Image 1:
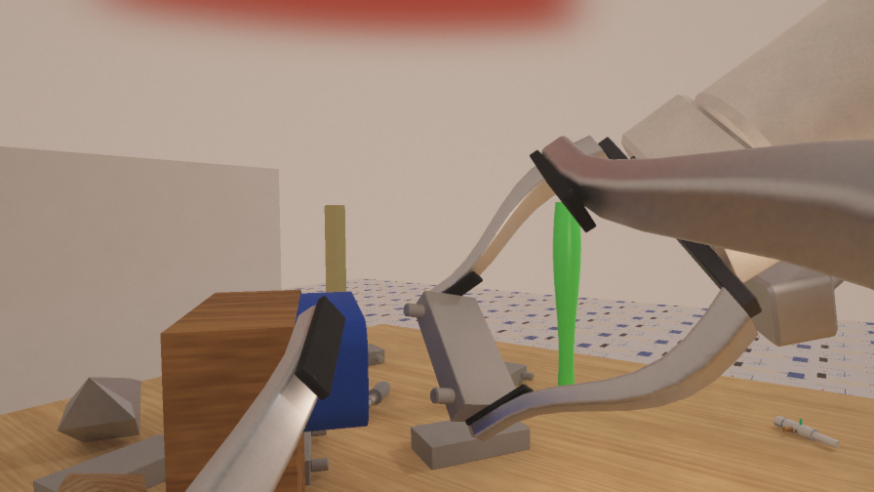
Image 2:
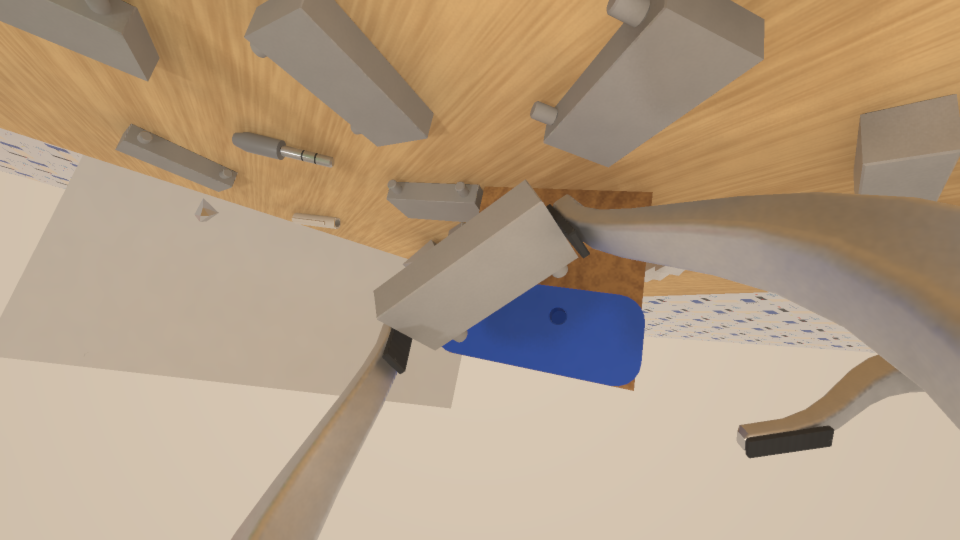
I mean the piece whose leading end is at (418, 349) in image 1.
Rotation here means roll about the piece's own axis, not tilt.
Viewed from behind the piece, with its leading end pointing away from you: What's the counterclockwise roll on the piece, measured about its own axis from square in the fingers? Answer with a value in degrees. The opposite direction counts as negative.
0

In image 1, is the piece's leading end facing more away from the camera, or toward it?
toward
